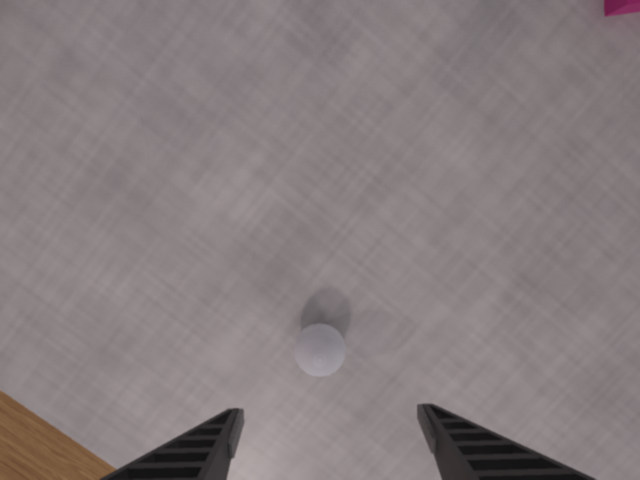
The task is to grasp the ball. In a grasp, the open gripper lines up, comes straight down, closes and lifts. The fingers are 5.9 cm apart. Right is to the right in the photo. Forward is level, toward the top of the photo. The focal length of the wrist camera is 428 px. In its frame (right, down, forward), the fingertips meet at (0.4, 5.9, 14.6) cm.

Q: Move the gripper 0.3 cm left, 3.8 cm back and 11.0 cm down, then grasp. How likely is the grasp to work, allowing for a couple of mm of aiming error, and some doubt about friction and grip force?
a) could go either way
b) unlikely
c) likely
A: b
